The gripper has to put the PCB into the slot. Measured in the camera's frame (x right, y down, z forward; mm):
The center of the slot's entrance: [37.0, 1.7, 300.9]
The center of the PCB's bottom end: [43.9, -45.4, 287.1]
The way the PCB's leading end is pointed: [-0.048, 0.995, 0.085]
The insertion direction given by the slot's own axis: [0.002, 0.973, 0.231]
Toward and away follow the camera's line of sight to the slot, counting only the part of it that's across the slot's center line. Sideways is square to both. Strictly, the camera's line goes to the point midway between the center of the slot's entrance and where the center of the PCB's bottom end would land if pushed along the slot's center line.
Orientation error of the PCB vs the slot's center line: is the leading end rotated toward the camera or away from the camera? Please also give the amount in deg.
toward, 9°

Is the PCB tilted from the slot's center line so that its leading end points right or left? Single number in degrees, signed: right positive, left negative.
-2

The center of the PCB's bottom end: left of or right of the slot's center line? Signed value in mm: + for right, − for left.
7.3

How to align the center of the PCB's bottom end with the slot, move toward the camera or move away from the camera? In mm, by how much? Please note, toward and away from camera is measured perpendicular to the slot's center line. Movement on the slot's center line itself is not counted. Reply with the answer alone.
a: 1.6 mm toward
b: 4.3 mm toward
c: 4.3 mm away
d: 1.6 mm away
d
